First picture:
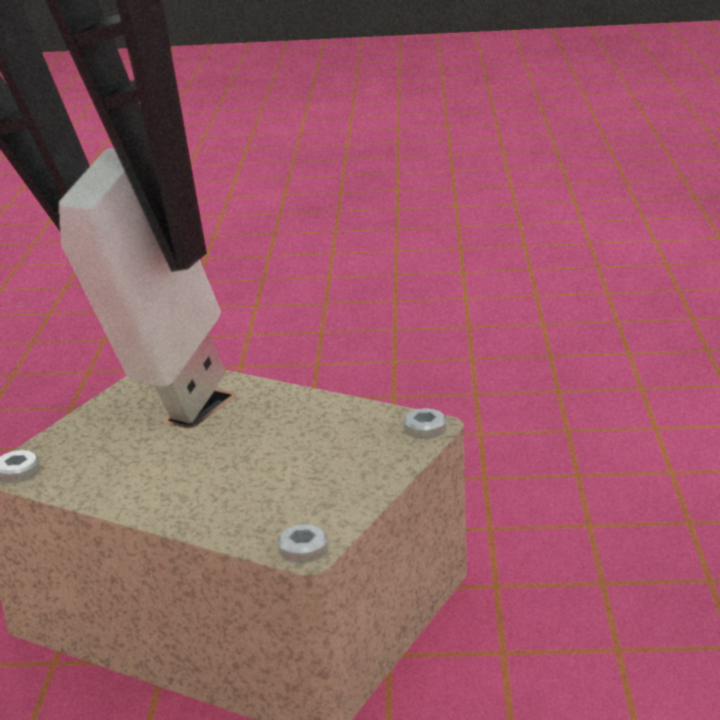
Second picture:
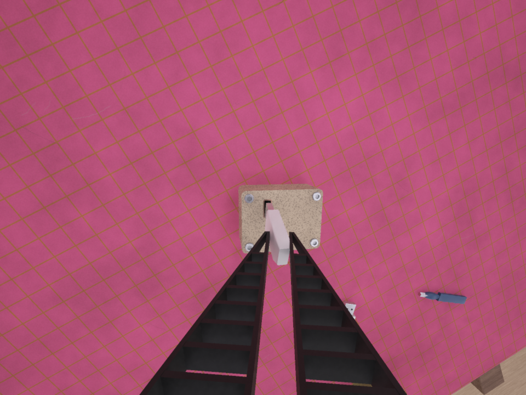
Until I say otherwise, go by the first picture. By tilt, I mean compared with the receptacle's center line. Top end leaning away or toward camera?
toward

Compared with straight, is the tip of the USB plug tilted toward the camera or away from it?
The tip is tilted 17° away from the camera.

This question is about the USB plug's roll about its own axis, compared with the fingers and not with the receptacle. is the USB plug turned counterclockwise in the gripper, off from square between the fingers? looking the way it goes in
no

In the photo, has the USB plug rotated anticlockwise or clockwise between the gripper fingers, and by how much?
It has rotated 6° clockwise between the fingers.

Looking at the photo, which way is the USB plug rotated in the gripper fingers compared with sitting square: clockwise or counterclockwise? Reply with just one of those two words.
clockwise

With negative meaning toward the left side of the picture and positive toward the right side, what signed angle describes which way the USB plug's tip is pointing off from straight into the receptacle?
+13°

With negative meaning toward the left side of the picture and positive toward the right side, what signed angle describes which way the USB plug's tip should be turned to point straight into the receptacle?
-13°

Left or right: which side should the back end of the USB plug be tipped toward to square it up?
Right
